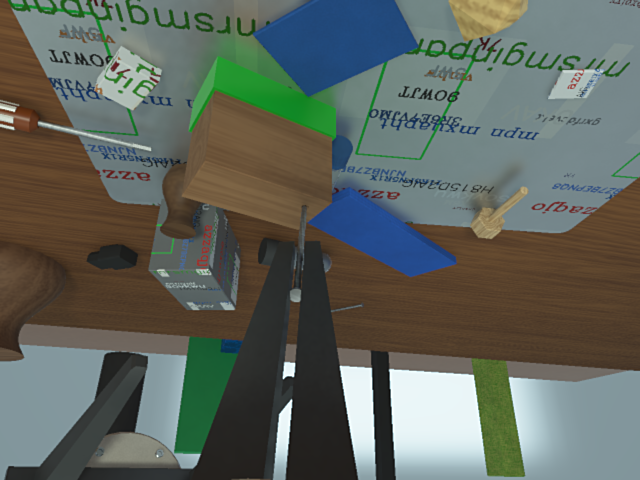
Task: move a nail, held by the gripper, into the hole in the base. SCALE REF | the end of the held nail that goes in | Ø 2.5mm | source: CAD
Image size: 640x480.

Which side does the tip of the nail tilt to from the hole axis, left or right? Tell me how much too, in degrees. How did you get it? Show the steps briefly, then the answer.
Tip at (304,205)
50 mm back along its center line: (299,260)
If it were straight, that would be at (301,306)
The difference has a component of 3.3 px left
At about 2.49 px/mm, that's 3.3 / 2.49 = 1.3 mm
Its tail end leans asin(1.3 / 50) = 1° that way, so its tip points right
=> 1° right
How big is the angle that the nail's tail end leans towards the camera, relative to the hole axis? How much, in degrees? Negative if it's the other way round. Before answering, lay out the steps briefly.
If it were straight, the nail would be seen about 59° from end-on
It's seen about 25° from end-on
Its tail end leans 59 - 25 = 34° closer to the camera, so its tip points farther from the camera
=> 34
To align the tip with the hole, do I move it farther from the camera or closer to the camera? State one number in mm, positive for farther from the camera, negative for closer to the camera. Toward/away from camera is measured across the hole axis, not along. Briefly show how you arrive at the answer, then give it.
Tip at (304,205), hole at (304,207)
Gap along the axis ≈ 0.3 mm
Pushed straight in, it lands at (304,204)
Its miss has a component of 2.3 px closer to the camera
Scale that way ≈ 1.08 px/mm
Offset = 2.3 / 1.08 = 2.1 mm
=> 2.1
